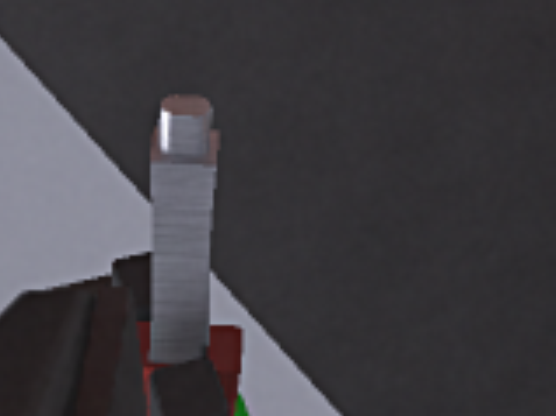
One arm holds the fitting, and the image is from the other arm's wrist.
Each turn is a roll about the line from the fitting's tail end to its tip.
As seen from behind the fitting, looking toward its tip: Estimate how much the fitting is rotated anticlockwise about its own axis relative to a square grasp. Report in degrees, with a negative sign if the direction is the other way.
21

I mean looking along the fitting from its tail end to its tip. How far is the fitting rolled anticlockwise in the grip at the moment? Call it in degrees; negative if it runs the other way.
21

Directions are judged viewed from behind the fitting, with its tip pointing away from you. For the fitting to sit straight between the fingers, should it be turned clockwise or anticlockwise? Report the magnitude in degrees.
Clockwise, 21 deg
